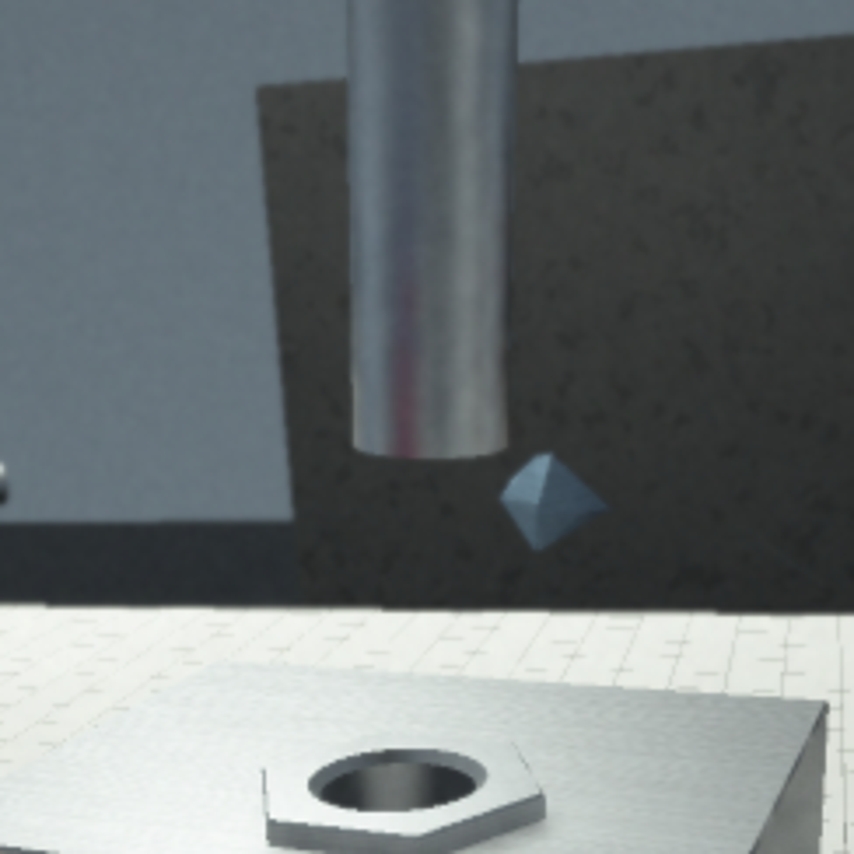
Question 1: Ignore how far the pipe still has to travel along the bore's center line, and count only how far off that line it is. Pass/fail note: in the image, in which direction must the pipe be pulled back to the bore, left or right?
Left
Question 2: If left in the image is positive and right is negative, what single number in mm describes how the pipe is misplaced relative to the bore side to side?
-5.2 mm
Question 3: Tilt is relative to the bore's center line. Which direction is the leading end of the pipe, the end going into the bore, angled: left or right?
left
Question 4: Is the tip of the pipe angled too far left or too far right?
Too far left
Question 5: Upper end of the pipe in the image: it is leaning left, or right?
right
